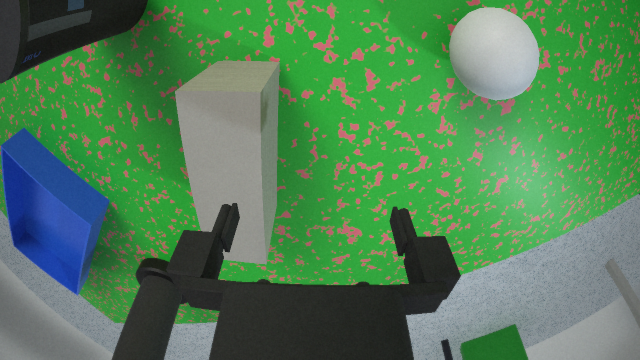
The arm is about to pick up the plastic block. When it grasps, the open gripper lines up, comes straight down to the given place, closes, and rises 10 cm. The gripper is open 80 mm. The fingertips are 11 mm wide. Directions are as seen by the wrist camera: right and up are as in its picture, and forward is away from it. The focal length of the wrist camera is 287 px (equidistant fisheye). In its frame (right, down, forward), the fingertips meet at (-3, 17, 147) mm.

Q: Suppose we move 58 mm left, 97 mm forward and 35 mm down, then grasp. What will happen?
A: A finger catches its edge, and pushes it aside.
